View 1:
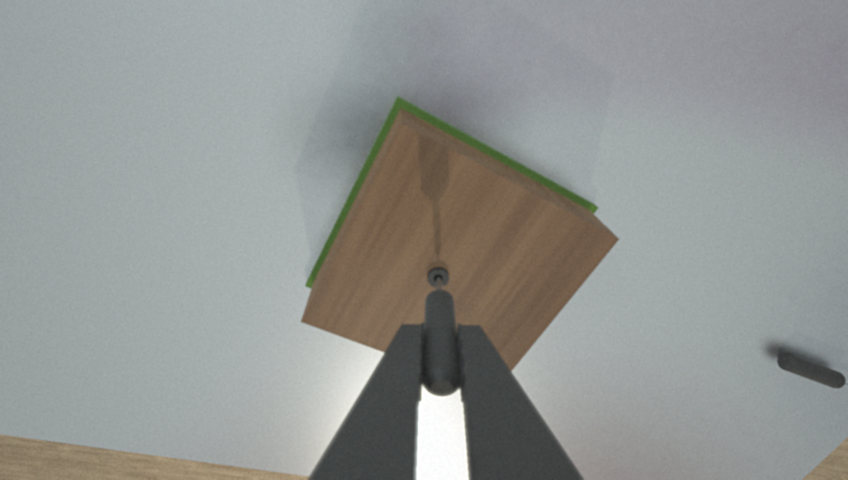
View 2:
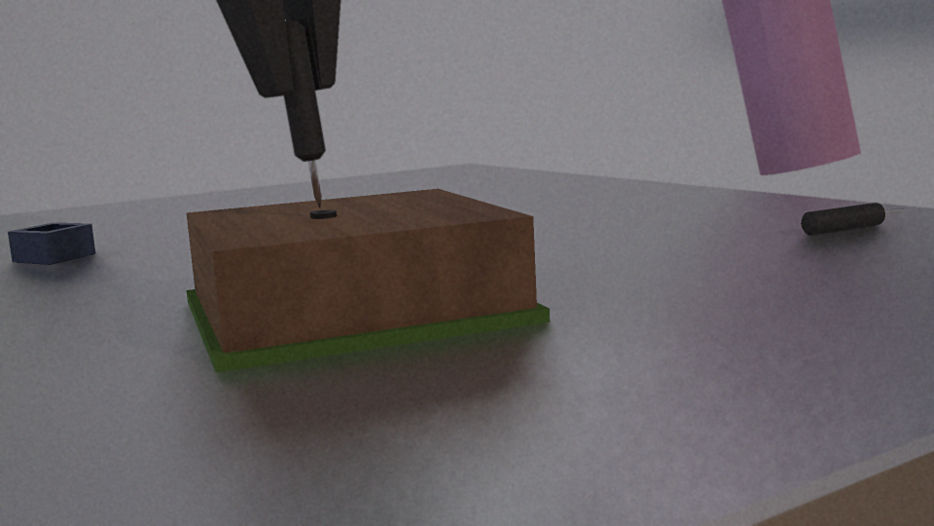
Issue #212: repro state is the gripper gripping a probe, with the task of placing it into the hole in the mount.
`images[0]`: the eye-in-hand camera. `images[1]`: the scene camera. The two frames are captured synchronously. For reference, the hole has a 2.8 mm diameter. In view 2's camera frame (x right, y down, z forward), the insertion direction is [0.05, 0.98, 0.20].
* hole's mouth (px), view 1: (438, 278)
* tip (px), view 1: (438, 277)
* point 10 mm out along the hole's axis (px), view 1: (440, 294)
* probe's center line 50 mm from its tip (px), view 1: (441, 378)
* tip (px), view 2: (320, 207)
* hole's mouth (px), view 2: (323, 211)
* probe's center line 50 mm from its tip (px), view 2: (288, 33)
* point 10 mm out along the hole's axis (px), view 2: (320, 177)
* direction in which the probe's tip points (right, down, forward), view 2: [0.14, 0.96, 0.22]
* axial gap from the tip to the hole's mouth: 1.0 mm
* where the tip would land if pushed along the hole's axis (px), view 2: (320, 211)
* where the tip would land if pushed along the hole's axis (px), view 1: (438, 275)
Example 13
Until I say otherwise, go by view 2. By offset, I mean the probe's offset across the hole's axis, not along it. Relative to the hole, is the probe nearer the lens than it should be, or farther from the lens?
Farther
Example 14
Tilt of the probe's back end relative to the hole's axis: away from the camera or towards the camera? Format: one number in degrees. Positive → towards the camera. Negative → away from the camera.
0
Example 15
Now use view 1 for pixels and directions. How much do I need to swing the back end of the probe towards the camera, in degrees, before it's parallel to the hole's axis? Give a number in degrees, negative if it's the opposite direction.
-4
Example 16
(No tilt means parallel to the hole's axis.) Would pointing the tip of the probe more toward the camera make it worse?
No
